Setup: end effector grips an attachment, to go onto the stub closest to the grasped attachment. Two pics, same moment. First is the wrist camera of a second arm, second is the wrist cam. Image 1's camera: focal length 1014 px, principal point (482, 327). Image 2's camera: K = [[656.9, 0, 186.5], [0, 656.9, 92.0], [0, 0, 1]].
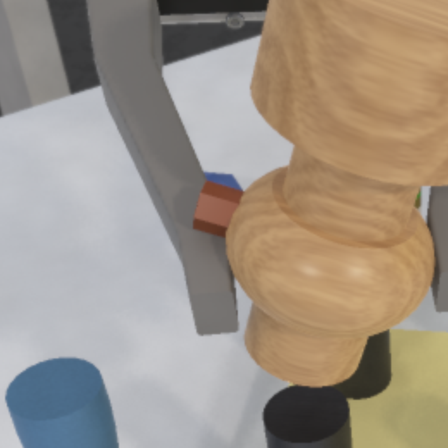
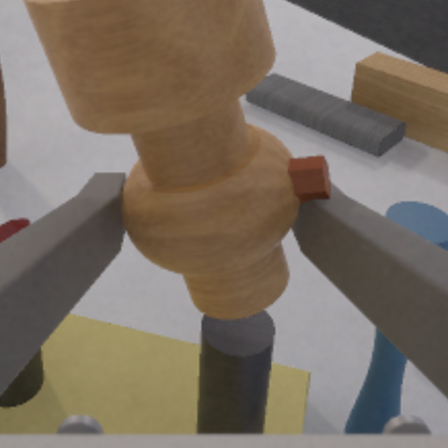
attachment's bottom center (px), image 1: (302, 346)
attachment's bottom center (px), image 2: (239, 281)
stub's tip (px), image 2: (238, 326)
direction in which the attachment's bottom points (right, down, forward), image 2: [0.28, 0.87, 0.41]
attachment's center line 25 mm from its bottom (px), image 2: (215, 207)
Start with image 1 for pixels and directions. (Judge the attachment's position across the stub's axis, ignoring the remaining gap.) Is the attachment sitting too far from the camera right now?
Yes
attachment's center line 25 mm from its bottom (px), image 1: (327, 264)
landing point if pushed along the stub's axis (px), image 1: (309, 404)
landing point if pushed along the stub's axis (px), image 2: (235, 332)
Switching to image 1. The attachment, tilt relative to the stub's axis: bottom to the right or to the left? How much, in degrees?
18 degrees left
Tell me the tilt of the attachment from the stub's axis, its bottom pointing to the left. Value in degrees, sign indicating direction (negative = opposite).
18
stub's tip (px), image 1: (306, 411)
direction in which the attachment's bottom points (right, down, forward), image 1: [-0.33, 0.75, 0.58]
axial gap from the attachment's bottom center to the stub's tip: 19 mm
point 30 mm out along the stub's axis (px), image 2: (244, 244)
